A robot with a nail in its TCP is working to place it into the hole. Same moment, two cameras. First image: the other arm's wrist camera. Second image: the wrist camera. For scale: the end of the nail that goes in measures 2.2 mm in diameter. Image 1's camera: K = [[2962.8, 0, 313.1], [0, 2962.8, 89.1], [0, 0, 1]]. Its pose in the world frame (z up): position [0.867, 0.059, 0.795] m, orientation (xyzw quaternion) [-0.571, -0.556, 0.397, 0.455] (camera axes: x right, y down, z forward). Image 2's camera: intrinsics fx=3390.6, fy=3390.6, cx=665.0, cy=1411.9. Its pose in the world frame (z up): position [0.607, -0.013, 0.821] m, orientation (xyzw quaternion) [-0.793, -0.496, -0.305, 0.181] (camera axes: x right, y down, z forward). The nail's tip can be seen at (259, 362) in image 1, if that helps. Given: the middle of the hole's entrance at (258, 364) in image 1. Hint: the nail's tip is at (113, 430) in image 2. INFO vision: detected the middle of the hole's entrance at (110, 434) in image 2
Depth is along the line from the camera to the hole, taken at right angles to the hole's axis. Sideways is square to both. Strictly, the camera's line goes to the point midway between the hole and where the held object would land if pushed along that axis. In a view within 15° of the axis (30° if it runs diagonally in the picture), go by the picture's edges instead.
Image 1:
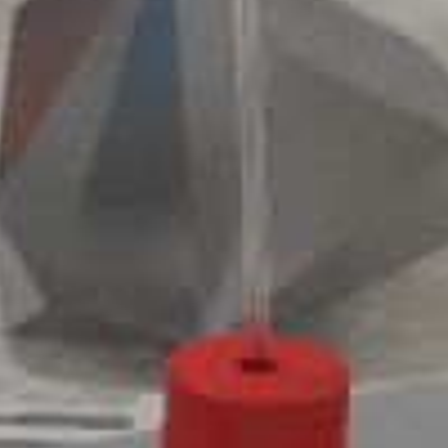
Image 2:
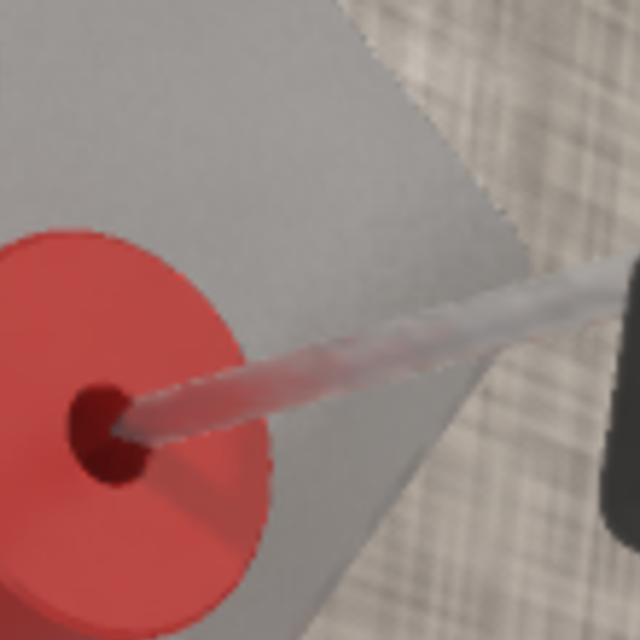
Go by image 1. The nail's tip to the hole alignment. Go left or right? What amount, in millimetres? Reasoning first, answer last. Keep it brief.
Leading end at (259, 362), hole at (258, 364)
Gap along the axis ≈ 0.2 mm
Pushed straight in, it lands at (259, 364)
Its miss has a component of 1.0 px right
Scale that way ≈ 10.6 px/mm
Offset = 1.0 / 10.6 = 0.1 mm
Answer: 0.1 mm left

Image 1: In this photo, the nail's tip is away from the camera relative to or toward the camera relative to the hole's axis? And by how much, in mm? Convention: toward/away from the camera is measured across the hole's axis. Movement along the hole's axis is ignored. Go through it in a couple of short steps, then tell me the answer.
Image 1: leading end at (259, 362), hole at (258, 364)
Image 2: leading end at (113, 430), hole at (110, 434)
Let g be the gap along the axis, d the offset away from image 1's camera, and s the offset to the right in image 1
s ≈ 0.1 mm
In image 1 it looks 0.2 mm out along the axis: 0.93 g + 0.36 d = 0.2
In image 2 it looks -0.1 mm across the axis (down is positive): -1.0 d + 0.08 s = -0.1
Solving: g = 0.2 mm, d = 0.1 mm
Answer: 0.1 mm away

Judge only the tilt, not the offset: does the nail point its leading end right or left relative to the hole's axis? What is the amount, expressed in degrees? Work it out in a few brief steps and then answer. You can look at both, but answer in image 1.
Leading end at (259, 362)
30 mm back along its center line: (249, 59)
If it were straight, that would be at (275, 56)
The difference has a component of 25.5 px left
At about 10.94 px/mm, that's 25.5 / 10.94 = 2.3 mm
Its back end leans asin(2.3 / 30) = 4° that way, so its leading end points right
Answer: 4° right

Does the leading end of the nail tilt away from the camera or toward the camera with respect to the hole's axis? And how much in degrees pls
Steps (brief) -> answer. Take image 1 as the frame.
If it were straight, the nail would be seen about 69° from end-on
It's seen about 66° from end-on
Its back end leans 69 - 66 = 3° toward the camera, so its leading end points away from the camera
Answer: 3° away
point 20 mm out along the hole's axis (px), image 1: (268, 162)
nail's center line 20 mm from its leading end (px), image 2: (365, 358)
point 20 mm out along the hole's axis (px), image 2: (386, 332)
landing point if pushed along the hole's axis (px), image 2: (111, 431)
